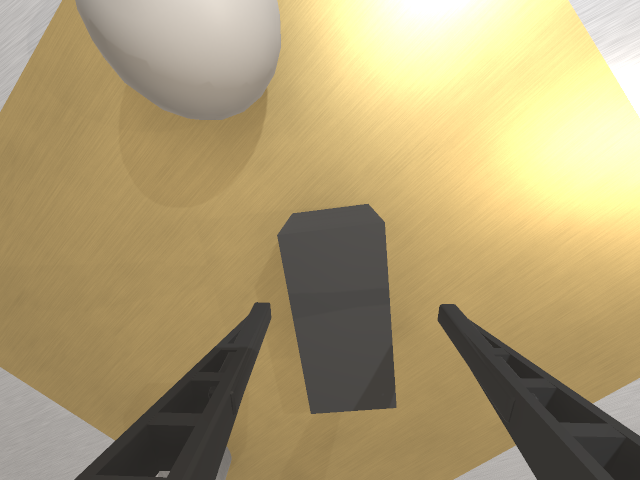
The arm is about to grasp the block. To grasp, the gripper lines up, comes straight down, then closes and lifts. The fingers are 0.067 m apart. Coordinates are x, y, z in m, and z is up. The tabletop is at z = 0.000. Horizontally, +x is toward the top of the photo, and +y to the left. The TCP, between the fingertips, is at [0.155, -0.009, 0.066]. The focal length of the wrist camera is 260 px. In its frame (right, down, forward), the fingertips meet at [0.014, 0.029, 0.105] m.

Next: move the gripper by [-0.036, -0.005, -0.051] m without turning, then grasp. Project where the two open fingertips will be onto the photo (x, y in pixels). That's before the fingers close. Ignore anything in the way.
[298, 315] and [405, 317]

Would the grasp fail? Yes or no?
No
